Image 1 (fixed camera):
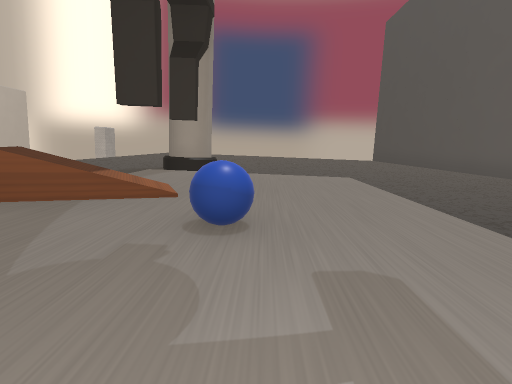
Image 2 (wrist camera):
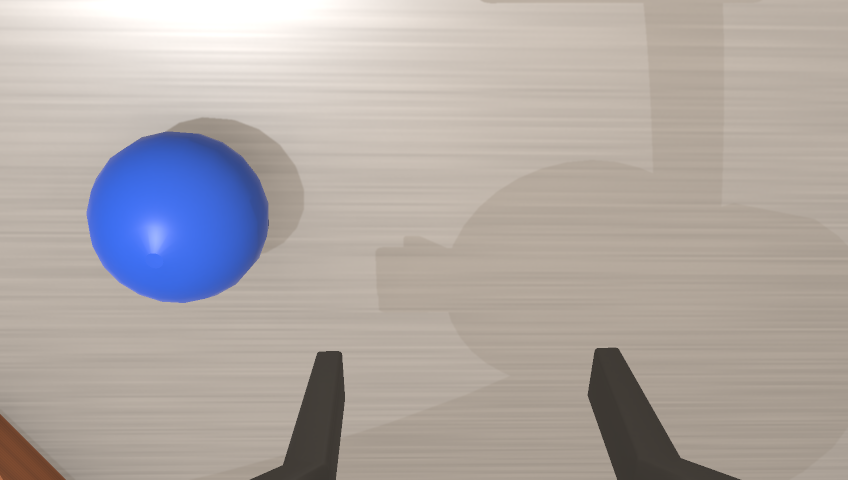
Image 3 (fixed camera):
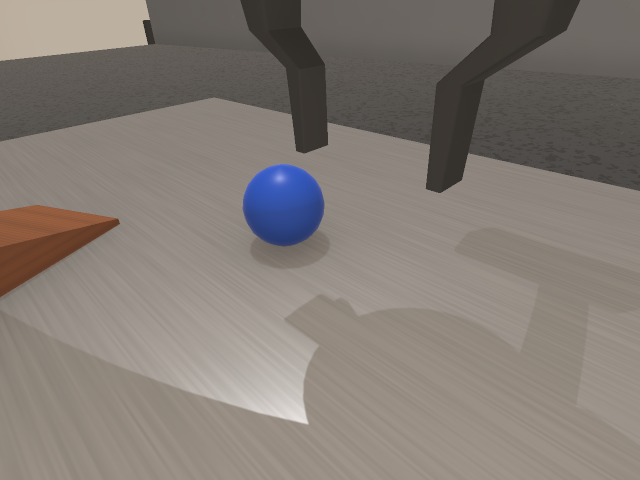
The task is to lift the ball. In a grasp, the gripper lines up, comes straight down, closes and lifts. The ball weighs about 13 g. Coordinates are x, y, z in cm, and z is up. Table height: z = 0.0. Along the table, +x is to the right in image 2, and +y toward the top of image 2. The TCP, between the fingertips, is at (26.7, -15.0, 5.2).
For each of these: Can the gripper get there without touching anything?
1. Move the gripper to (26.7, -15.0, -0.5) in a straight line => No.
